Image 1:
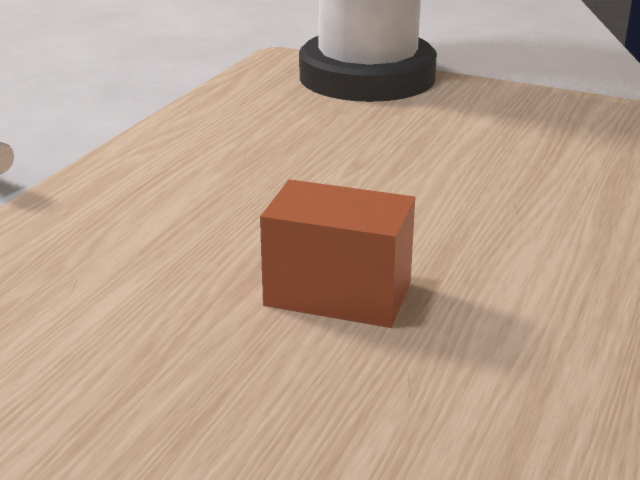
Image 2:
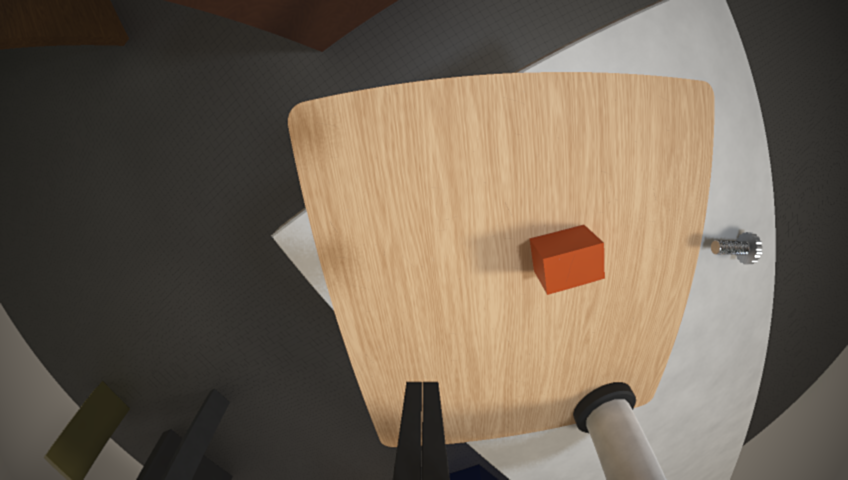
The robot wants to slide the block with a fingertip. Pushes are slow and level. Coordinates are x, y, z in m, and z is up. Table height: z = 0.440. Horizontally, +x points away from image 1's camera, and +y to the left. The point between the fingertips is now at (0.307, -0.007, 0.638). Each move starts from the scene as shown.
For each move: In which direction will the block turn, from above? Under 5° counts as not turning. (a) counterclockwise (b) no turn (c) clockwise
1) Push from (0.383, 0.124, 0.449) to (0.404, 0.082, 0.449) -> c
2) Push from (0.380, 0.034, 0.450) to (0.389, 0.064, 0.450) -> c
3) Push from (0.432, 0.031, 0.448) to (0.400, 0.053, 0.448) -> c
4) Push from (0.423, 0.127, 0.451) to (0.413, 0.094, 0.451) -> b
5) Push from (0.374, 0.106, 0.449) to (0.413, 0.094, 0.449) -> c
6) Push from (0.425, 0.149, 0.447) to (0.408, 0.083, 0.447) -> b
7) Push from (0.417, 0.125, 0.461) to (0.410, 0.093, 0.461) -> b
